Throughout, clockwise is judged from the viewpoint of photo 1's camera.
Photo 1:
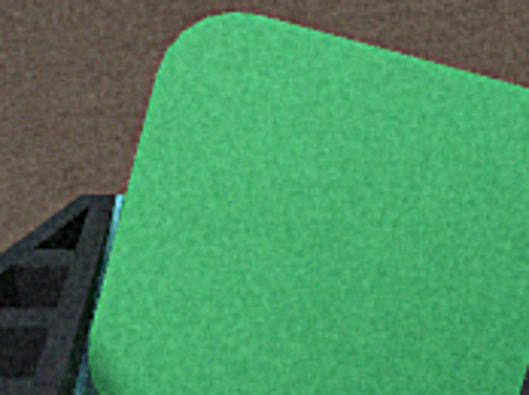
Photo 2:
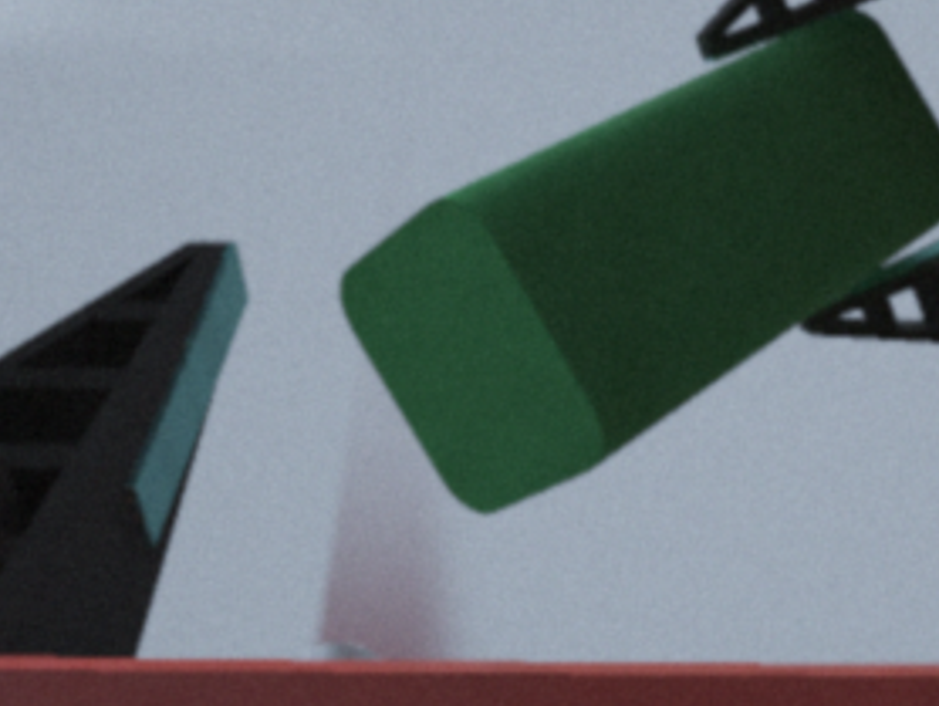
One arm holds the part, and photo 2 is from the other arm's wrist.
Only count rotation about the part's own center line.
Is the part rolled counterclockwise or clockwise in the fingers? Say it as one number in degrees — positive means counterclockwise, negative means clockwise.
-14
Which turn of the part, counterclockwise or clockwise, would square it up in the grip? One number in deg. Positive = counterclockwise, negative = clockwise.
14
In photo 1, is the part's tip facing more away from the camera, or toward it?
Away
